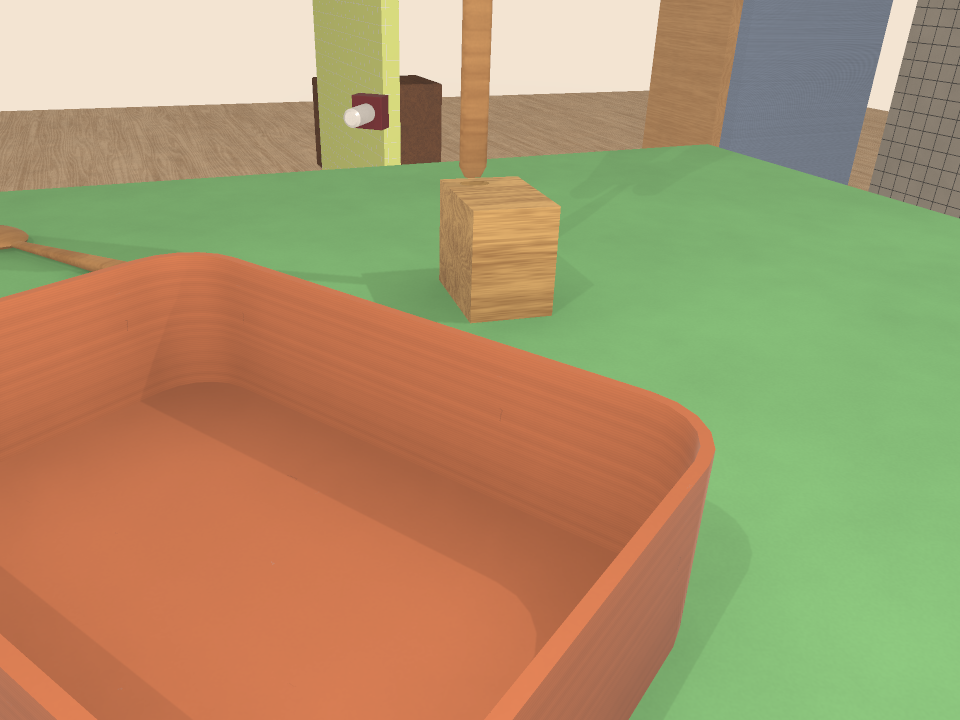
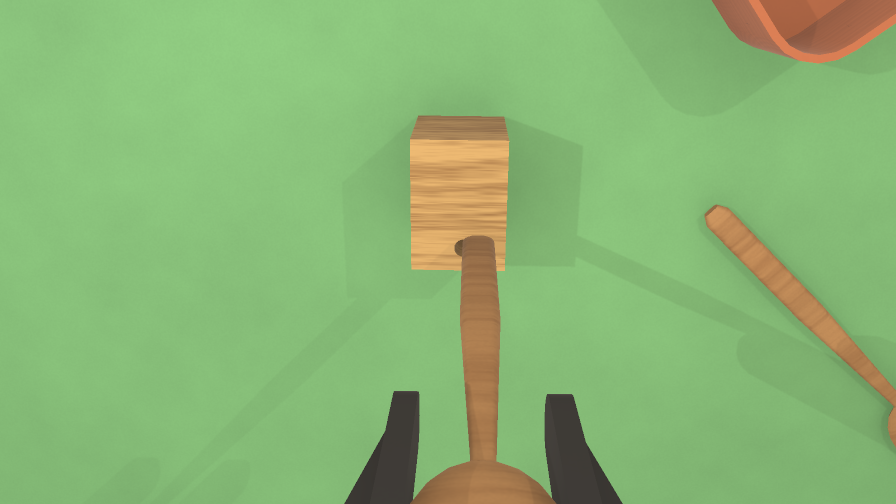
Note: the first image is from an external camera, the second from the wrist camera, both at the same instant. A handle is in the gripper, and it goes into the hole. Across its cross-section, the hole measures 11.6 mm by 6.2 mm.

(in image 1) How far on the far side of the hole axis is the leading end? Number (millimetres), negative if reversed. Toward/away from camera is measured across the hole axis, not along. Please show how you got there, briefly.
Image 1: leading end at (472, 176), hole at (474, 183)
Image 2: leading end at (478, 239), hole at (471, 248)
Let g be the gap along the axis, d the offset away from image 1's camera, and s the offset to the right in image 1
s ≈ -0.8 mm
In image 1 it looks 2.3 mm out along the axis: 0.97 g + 0.24 d = 2.3
In image 2 it looks -2.8 mm out along the axis: 0.35 g + 0.89 d - 0.29 s = -2.8
Solving: g = 3.6 mm, d = -4.8 mm
=> -4.8
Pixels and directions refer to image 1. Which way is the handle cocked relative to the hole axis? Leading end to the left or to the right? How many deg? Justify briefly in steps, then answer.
Leading end at (472, 176)
50 mm back along its center line: (476, 33)
If it were straight, that would be at (476, 33)
The difference has a component of 0.0 px to the right
At about 2.88 px/mm, that's 0.0 / 2.88 = 0.0 mm
Its back end leans asin(0.0 / 50) = 0° that way
=> 0°
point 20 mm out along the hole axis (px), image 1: (476, 129)
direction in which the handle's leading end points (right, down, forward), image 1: [-0.03, 0.89, 0.45]
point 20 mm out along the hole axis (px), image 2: (471, 270)
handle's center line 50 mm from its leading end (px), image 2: (479, 302)
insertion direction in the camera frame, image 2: [0.02, -0.35, 0.94]
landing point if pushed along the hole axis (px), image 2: (478, 236)
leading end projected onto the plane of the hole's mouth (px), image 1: (472, 186)
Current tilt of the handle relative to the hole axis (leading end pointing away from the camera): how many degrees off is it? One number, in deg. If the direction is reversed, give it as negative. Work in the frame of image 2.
0
